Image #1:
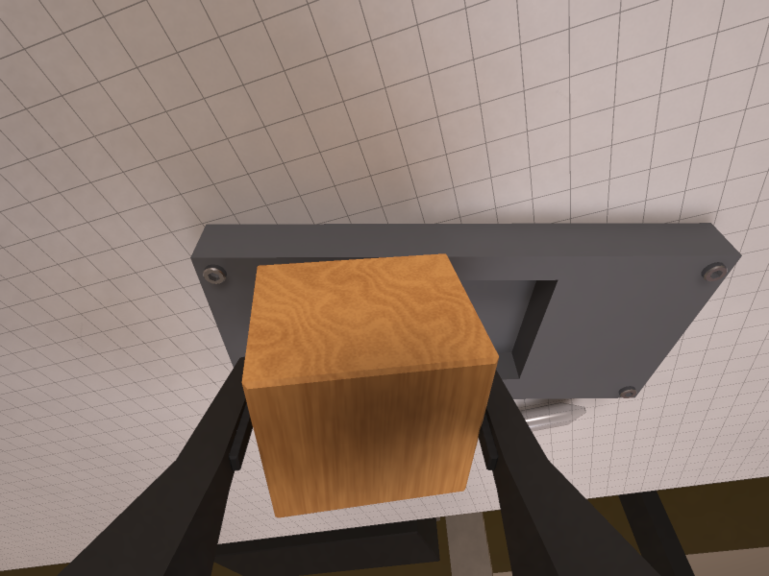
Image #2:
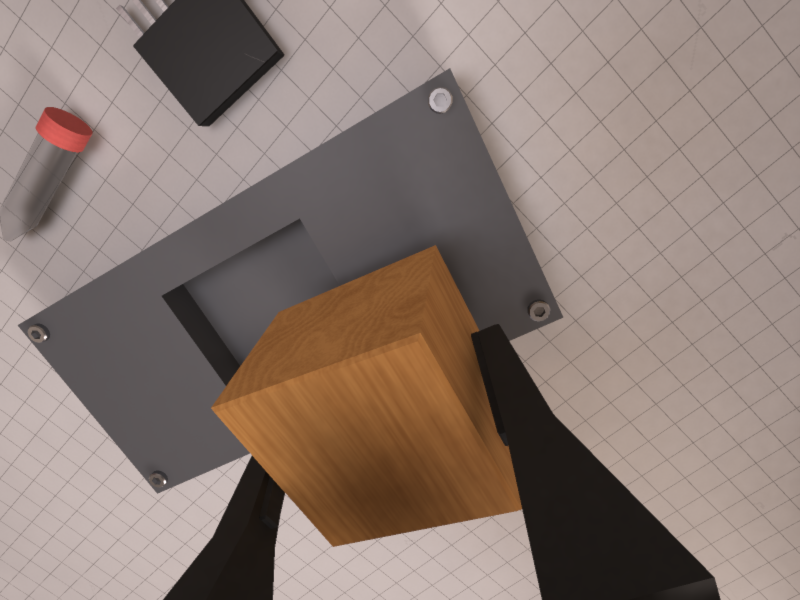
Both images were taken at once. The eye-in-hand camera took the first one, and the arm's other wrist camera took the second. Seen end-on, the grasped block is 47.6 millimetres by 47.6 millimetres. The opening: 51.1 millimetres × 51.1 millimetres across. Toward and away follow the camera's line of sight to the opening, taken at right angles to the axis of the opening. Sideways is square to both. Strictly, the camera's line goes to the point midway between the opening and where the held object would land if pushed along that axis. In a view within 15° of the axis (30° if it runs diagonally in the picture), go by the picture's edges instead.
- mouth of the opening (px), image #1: (460, 336)
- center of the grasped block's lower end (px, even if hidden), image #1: (355, 328)
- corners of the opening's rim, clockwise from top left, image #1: (384, 280), (558, 280), (519, 379), (383, 380)
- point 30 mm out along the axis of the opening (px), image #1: (475, 417)
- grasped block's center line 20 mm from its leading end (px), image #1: (364, 381)
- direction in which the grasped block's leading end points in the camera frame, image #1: [-0.16, -0.59, 0.79]
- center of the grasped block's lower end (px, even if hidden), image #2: (395, 349)
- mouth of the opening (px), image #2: (274, 330)
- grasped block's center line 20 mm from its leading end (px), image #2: (383, 398)
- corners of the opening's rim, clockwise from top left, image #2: (161, 295), (299, 218), (386, 365), (253, 424)
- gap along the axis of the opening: 11.3 mm
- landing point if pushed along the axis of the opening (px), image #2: (398, 332)
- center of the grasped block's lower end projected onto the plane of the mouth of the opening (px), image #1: (356, 299)
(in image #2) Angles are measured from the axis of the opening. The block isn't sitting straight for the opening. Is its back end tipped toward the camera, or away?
Away
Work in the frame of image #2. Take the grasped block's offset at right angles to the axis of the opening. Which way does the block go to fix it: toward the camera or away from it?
Away from the camera, 18.5 mm.
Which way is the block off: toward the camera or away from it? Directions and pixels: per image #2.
Toward the camera, 18.5 mm.
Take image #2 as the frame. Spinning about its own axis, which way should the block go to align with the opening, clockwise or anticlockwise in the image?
It should go anticlockwise.
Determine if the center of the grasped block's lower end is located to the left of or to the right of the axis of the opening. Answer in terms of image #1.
left
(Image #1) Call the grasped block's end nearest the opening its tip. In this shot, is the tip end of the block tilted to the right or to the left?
It's tilted to the left.
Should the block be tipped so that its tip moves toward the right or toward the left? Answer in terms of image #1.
Its tip should move toward the right.
